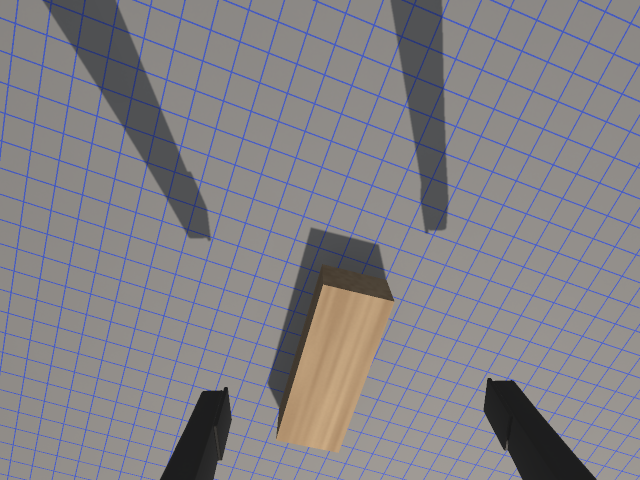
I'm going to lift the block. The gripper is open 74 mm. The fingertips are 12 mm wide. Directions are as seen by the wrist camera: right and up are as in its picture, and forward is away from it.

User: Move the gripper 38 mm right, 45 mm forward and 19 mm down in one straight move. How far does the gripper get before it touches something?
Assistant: About 52 mm

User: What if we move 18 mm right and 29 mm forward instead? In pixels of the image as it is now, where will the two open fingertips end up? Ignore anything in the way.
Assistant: (297, 372) and (504, 365)

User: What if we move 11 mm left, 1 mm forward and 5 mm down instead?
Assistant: (193, 419) and (445, 410)

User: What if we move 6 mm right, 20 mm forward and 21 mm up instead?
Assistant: (260, 317) and (479, 309)
